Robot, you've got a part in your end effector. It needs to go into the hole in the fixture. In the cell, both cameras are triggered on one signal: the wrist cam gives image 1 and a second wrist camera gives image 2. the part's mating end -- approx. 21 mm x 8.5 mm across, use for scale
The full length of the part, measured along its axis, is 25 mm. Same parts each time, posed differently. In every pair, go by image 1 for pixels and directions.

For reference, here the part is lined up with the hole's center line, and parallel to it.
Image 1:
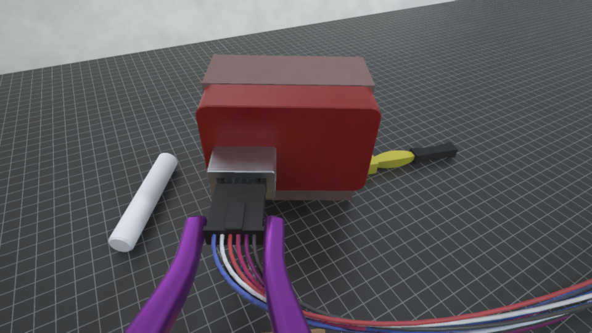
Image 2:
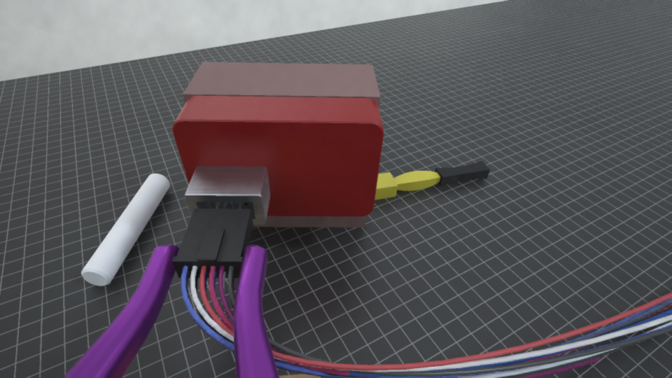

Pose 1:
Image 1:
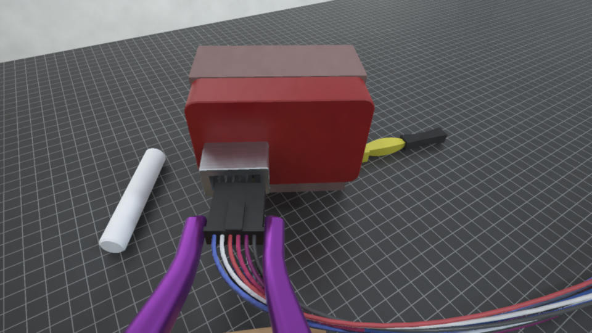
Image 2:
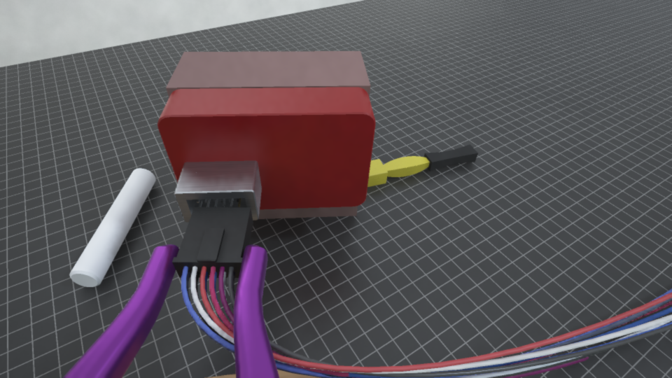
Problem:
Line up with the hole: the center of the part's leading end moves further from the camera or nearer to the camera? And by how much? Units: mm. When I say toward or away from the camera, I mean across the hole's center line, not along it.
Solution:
nearer, 2 mm

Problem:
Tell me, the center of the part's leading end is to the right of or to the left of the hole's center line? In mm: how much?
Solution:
right, 3 mm

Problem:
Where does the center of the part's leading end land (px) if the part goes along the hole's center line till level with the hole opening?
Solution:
(241, 185)

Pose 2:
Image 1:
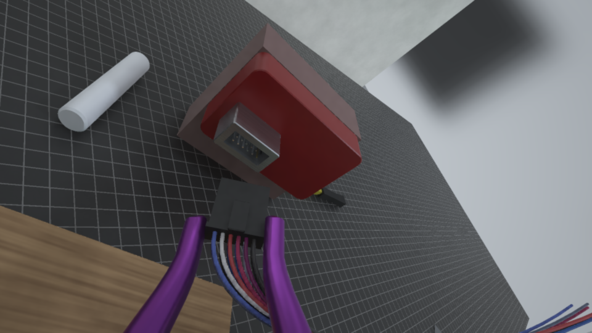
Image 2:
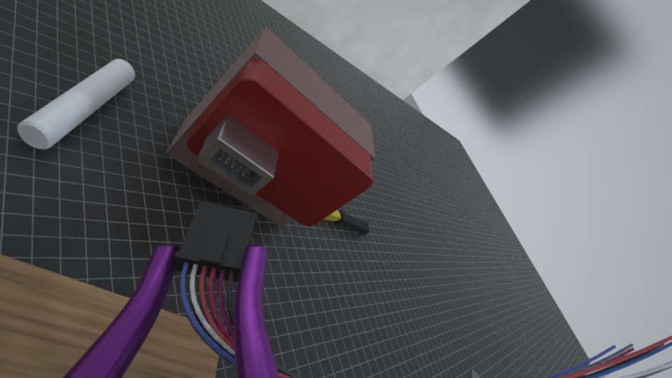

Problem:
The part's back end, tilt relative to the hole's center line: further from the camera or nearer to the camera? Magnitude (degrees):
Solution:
further, 2.9 degrees

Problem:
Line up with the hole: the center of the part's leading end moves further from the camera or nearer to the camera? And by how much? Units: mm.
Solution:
nearer, 1 mm

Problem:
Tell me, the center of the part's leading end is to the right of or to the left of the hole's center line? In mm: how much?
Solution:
right, 2 mm

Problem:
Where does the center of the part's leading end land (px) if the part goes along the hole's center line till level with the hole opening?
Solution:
(250, 151)

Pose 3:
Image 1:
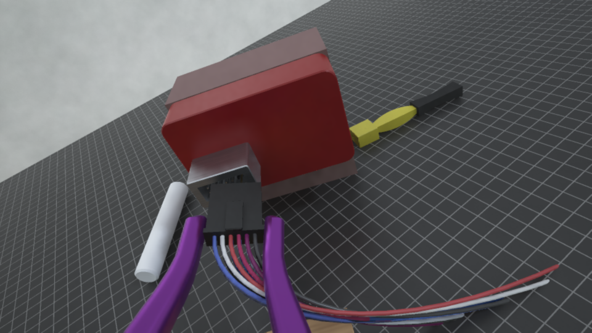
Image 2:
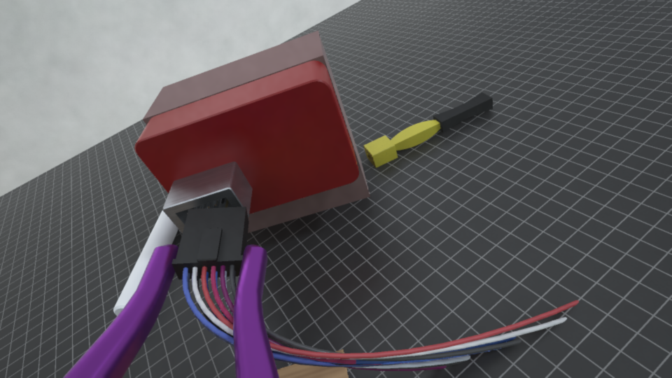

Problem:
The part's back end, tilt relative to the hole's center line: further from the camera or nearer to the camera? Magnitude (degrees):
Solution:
further, 3.9 degrees

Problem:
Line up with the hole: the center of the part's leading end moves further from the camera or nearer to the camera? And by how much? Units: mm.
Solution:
further, 3 mm

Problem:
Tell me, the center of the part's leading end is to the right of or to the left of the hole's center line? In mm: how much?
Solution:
right, 6 mm

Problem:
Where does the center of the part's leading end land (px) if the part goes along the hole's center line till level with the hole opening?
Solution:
(237, 183)

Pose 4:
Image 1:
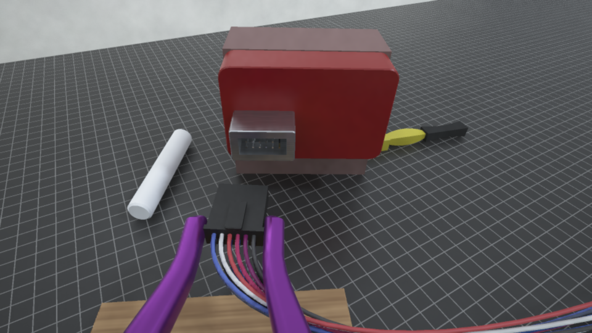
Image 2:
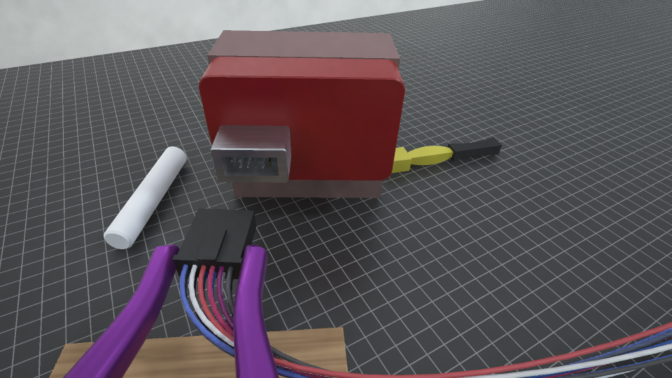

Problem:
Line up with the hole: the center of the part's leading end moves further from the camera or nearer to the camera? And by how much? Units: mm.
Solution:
nearer, 13 mm

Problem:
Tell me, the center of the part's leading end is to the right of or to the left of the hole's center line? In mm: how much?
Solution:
left, 6 mm

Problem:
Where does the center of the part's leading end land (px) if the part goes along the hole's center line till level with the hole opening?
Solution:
(247, 167)
